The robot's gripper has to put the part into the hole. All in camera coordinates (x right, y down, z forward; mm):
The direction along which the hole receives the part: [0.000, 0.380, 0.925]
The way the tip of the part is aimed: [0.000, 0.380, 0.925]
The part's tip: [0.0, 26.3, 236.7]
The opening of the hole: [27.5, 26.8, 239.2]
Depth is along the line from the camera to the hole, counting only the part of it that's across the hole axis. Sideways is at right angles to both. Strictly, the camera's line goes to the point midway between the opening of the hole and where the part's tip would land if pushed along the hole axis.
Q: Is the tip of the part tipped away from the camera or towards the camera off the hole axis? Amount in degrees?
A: 0°
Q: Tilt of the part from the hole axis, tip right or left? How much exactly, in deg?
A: 0°
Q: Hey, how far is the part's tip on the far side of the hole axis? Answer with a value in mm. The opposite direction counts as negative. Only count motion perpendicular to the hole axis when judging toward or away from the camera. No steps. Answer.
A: -6.1
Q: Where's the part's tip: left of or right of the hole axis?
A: left
